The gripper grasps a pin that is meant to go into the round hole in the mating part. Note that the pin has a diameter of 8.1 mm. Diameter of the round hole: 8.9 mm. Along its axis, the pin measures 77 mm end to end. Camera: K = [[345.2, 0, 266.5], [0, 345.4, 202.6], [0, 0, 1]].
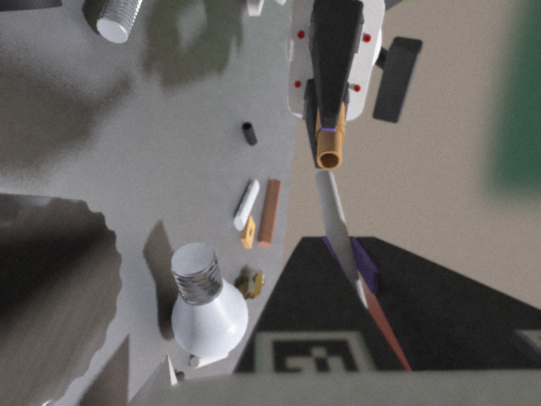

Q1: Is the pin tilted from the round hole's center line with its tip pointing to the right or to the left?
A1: Left
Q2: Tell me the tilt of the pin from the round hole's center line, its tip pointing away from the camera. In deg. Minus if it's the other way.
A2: -1
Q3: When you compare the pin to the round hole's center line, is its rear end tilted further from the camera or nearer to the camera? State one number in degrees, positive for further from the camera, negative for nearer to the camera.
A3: 1
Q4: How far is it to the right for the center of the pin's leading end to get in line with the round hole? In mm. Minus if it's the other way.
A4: 2
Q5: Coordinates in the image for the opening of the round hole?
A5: [328, 160]
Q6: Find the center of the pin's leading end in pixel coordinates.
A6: [323, 176]
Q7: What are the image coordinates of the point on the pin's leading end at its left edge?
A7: [315, 176]
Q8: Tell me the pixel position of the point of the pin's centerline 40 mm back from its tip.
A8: [340, 249]
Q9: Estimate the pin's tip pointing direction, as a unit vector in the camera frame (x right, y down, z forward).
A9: [-0.04, -0.72, 0.69]
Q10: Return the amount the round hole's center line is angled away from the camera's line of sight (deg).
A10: 38°
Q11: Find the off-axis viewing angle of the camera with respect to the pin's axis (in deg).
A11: 43°
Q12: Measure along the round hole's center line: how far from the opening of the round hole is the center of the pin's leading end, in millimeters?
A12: 12 mm
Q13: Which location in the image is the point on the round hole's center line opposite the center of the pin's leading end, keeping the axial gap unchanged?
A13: [328, 177]
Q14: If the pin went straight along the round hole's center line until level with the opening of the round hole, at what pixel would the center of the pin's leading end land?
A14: [324, 159]
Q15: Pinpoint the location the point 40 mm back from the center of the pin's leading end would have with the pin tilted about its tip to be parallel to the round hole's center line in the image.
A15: [319, 248]
